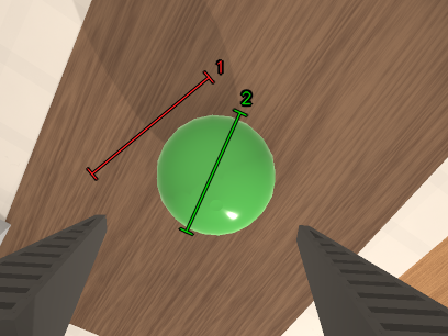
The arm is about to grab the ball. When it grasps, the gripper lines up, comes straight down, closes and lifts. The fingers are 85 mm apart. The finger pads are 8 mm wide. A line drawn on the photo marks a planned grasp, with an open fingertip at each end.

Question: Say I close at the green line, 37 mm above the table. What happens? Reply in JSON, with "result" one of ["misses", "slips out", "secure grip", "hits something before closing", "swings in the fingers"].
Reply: {"result": "secure grip"}
